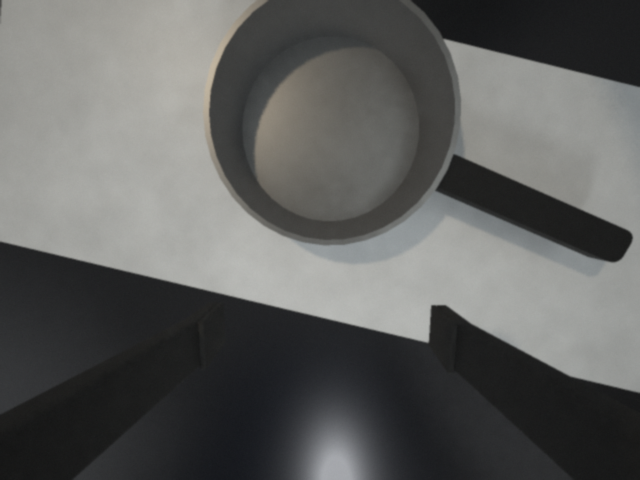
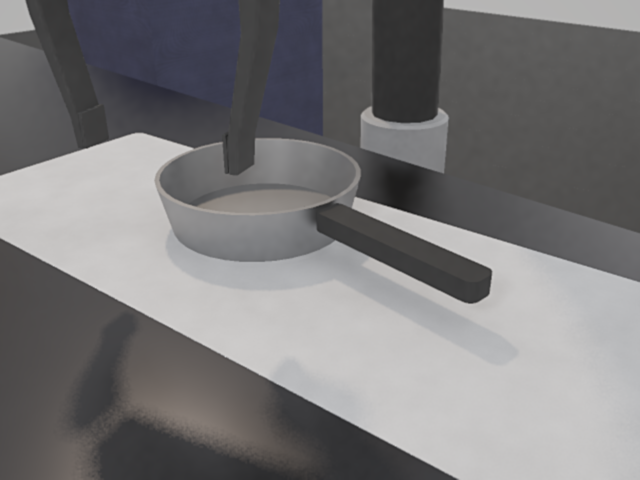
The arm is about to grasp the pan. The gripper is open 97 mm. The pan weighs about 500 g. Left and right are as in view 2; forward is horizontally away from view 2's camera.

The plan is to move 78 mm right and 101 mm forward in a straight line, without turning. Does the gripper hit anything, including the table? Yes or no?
No
